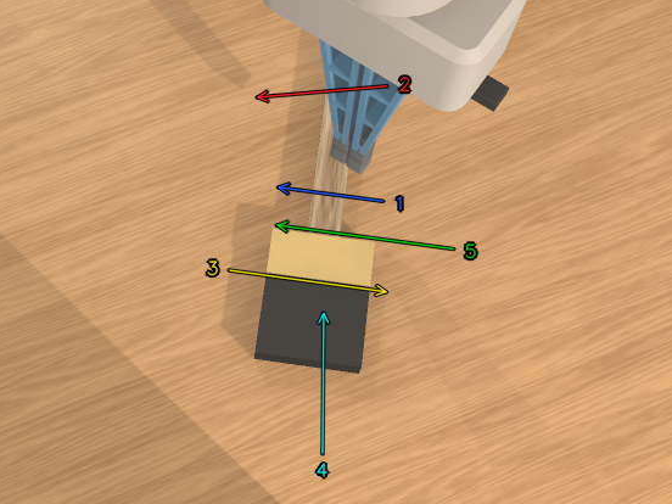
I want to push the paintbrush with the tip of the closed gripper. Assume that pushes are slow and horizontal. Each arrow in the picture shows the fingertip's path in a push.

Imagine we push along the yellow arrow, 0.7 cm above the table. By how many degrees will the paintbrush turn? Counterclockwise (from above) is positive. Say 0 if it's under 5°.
36
